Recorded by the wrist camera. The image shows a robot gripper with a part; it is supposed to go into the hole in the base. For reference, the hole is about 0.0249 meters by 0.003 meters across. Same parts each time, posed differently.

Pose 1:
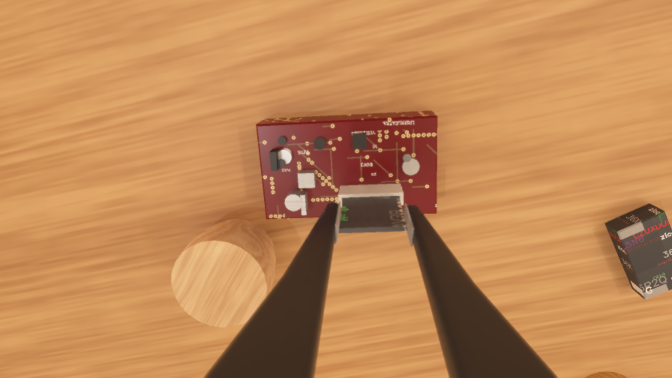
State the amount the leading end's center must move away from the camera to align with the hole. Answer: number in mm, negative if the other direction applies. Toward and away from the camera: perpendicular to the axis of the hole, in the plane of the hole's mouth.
0.0

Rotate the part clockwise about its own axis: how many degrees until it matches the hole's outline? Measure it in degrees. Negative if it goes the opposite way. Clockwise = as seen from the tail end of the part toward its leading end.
0.0

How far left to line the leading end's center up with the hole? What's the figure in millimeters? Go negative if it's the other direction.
0.0

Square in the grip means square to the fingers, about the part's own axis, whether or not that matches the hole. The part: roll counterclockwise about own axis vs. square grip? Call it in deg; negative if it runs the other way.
4.3

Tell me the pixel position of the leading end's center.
(371, 201)

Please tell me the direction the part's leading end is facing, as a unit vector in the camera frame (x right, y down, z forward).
[0.06, -0.29, 0.96]

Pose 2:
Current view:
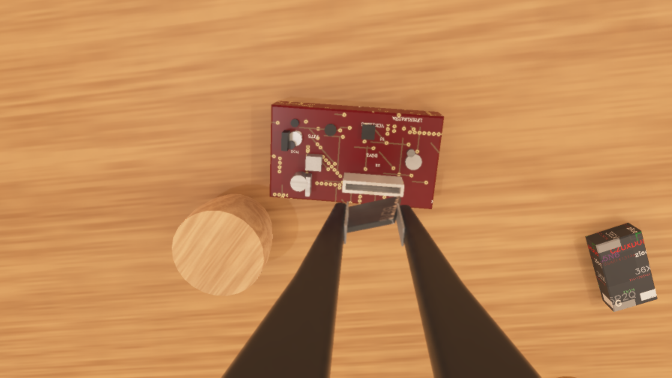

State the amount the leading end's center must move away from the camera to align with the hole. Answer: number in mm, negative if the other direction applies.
-2.6

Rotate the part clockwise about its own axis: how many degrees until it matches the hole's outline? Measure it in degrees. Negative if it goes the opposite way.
19.6

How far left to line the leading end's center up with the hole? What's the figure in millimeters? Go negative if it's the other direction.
-0.6

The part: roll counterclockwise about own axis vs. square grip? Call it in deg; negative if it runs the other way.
16.9

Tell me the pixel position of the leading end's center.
(372, 203)

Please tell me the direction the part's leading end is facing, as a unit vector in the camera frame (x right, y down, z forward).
[0.21, -0.23, 0.95]

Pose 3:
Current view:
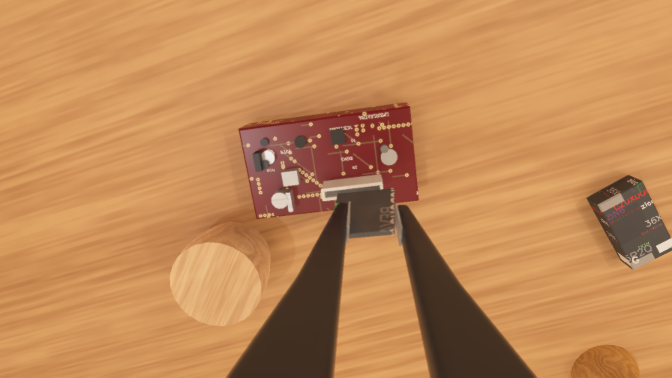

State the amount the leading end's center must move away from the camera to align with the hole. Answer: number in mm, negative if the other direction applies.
2.7

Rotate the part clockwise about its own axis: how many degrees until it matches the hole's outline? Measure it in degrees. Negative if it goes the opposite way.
1.2

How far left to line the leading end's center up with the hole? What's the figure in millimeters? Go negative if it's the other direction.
6.0

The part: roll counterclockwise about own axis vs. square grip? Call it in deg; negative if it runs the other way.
10.6

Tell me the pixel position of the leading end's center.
(366, 192)

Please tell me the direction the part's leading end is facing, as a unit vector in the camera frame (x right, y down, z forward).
[0.12, -0.47, 0.88]

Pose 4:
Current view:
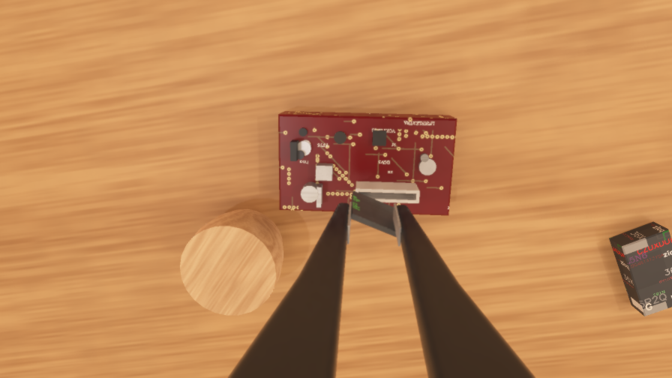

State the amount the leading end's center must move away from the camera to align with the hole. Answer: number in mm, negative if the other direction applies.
-1.0

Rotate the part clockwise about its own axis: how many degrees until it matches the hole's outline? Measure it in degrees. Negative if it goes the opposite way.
-21.1

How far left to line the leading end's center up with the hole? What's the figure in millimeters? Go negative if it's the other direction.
-4.1

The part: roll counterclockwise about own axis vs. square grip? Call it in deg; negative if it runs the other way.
-21.1

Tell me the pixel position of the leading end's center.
(378, 203)

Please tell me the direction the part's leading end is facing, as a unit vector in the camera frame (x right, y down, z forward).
[0.05, -0.25, 0.97]

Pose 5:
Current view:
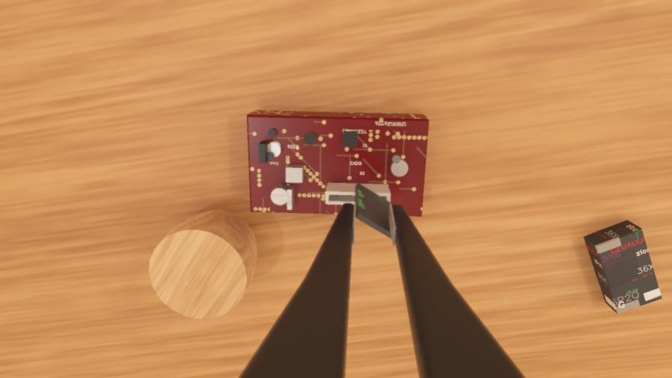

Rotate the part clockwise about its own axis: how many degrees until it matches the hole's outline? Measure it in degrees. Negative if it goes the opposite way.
-30.9

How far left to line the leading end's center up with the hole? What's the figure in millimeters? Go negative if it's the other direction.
9.5

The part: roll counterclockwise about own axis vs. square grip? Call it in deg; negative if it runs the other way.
-31.0

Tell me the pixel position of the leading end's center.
(380, 198)

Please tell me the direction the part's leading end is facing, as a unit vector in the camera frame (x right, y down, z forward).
[0.04, -0.35, 0.94]

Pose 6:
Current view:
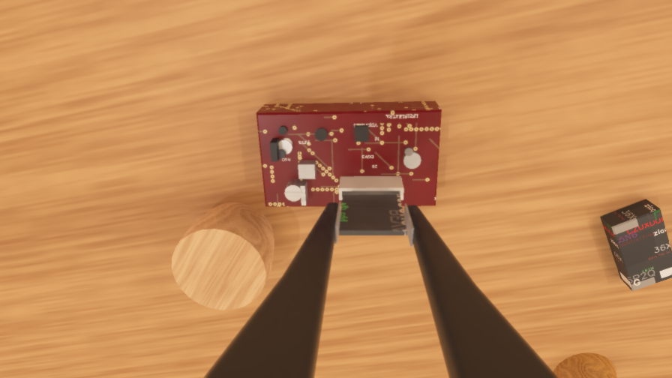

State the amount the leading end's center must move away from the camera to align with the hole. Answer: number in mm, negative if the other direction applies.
-0.1

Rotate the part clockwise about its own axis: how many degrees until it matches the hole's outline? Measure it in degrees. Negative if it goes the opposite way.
0.0

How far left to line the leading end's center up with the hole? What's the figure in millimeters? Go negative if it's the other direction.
0.0

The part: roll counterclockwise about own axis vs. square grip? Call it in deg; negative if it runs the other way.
2.4

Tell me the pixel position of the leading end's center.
(371, 196)

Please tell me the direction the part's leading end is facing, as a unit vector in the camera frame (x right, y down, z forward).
[0.06, -0.39, 0.92]
